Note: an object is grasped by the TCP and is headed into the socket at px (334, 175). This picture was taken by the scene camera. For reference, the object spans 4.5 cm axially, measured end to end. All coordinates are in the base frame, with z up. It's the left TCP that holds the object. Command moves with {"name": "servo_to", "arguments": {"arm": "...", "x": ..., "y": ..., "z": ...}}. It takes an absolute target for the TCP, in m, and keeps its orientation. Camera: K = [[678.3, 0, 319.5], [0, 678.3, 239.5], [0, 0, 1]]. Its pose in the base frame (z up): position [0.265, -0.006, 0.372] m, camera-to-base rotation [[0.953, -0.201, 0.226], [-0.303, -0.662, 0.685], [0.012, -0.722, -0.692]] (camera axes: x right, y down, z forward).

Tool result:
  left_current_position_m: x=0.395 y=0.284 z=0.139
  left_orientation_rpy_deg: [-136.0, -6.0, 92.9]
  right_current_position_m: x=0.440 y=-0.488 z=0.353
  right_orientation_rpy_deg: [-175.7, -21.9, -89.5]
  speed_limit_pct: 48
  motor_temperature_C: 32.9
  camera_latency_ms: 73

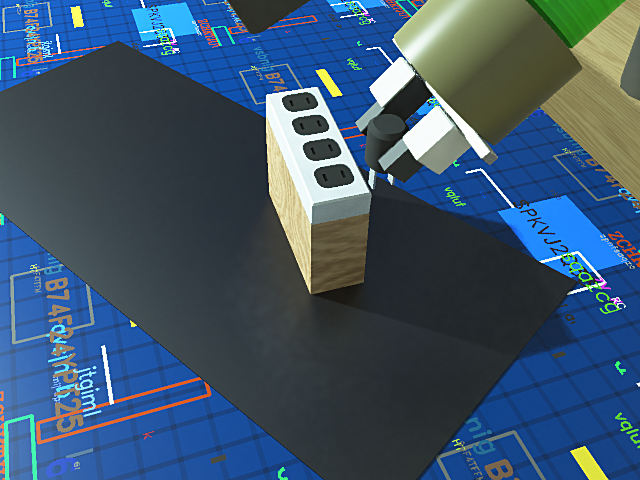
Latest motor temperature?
32.9 C
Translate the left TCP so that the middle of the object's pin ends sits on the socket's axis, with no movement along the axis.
{"name": "servo_to", "arguments": {"arm": "left", "x": 0.381, "y": 0.325, "z": 0.143}}
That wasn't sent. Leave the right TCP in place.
{"name": "servo_to", "arguments": {"arm": "right", "x": 0.440, "y": -0.488, "z": 0.353}}
